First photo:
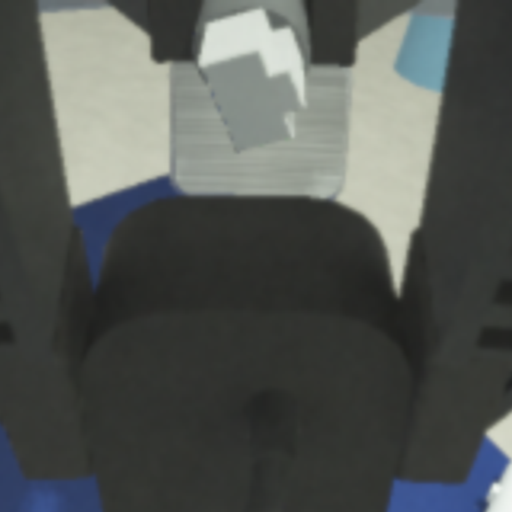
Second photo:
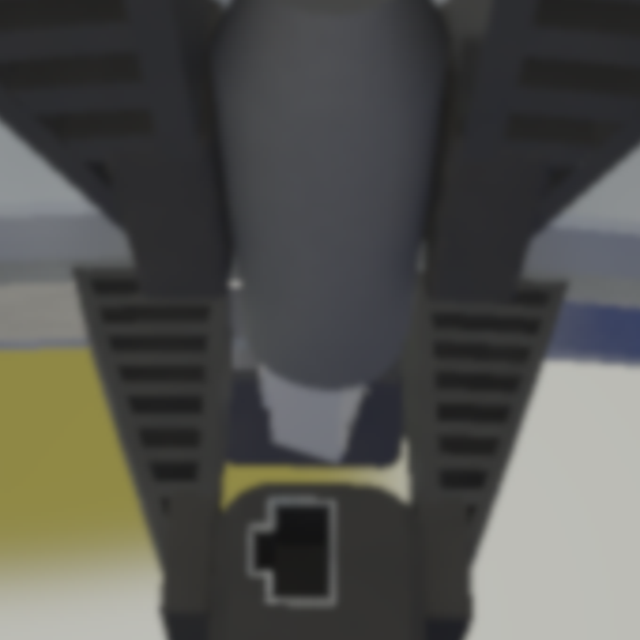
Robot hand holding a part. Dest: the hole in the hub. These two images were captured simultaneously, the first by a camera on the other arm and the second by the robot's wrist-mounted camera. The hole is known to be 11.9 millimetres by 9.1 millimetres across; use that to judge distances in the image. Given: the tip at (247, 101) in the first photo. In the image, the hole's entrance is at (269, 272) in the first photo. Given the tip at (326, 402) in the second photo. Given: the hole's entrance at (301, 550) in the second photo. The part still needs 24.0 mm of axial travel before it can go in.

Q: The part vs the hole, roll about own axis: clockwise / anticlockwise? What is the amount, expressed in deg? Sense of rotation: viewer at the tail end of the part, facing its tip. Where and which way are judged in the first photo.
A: clockwise, 19°
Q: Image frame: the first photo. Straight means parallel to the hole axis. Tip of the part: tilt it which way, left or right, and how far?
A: 2° to the right
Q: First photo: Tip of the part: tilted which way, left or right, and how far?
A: 2° to the left
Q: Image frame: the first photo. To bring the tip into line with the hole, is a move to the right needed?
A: yes
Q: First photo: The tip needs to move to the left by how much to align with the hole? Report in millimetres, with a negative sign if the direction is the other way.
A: -2
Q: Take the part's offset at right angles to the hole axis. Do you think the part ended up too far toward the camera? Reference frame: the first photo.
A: Yes
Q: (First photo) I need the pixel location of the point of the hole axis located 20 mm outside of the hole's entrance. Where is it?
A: (266, 172)
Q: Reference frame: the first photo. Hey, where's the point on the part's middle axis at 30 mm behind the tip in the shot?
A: (254, 19)
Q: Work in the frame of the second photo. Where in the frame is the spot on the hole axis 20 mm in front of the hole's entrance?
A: (303, 483)
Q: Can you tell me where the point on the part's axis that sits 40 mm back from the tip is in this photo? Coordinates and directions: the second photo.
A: (329, 121)
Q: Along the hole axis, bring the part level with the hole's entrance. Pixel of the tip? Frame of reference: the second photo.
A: (319, 495)
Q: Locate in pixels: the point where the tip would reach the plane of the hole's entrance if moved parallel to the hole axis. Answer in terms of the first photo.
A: (247, 208)
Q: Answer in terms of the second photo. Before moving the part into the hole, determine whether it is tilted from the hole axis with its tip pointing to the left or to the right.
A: right
